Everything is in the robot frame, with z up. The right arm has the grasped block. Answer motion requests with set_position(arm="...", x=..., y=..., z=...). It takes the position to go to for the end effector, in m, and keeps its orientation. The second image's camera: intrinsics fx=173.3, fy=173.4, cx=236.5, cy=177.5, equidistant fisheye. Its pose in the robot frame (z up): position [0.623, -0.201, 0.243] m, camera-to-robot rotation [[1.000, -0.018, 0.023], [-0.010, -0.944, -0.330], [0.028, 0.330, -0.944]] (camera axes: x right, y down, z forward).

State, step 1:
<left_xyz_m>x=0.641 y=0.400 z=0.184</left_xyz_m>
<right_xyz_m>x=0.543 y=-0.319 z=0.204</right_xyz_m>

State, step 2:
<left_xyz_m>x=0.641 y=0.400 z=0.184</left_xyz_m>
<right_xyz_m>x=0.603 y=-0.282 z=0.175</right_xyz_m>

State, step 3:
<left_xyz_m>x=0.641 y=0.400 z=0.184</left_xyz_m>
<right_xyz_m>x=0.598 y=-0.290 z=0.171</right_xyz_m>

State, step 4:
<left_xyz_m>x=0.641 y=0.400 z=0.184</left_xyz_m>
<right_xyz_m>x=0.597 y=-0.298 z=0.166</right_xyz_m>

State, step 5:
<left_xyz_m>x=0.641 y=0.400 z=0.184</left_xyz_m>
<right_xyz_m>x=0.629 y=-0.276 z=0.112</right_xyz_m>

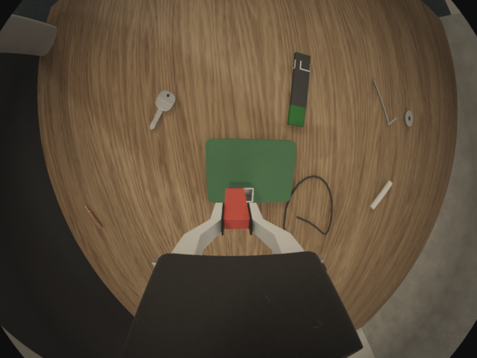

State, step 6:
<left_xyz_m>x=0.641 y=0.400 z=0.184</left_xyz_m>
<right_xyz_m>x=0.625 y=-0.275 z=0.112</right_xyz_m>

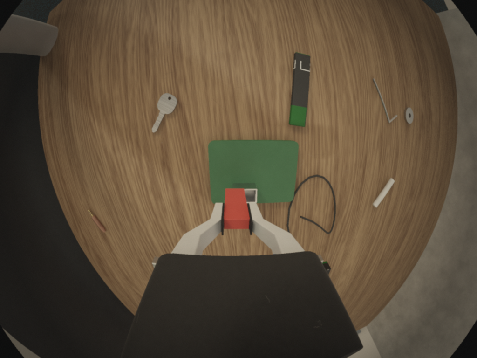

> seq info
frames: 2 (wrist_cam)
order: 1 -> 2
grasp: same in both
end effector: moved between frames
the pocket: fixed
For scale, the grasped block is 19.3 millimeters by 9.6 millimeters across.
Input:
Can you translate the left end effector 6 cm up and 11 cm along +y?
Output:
set_position(arm="left", x=0.641, y=0.510, z=0.244)
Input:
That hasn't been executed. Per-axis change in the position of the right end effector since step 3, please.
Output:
x=0.027 y=0.015 z=-0.059
